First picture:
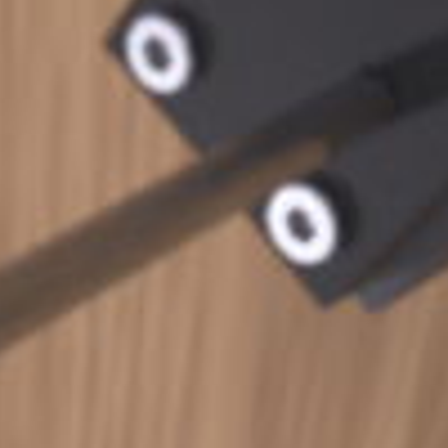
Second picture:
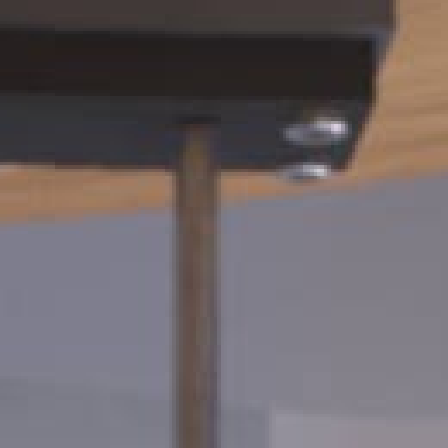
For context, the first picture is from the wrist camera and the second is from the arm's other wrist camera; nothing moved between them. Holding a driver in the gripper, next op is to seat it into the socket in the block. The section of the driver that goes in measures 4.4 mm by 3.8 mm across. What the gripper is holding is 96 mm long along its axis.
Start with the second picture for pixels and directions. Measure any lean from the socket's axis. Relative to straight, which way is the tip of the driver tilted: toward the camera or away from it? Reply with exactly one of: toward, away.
away
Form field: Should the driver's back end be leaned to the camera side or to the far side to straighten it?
The back end should be leaned 3° to the far side.
